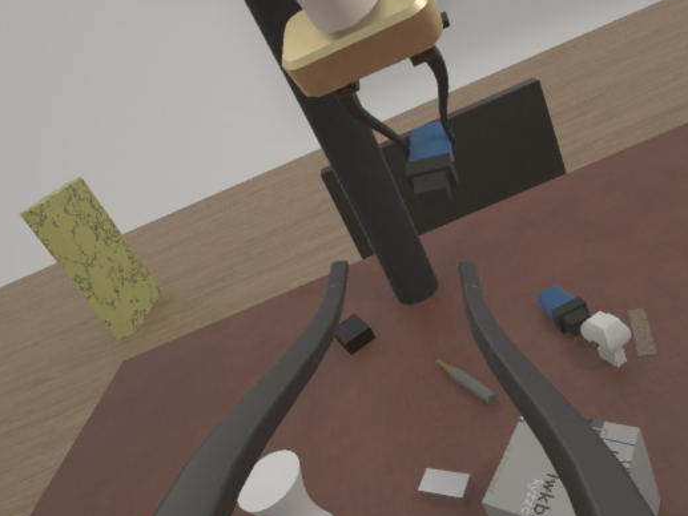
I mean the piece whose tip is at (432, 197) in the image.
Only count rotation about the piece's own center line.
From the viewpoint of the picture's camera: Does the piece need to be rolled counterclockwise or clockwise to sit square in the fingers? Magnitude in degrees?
6° counterclockwise
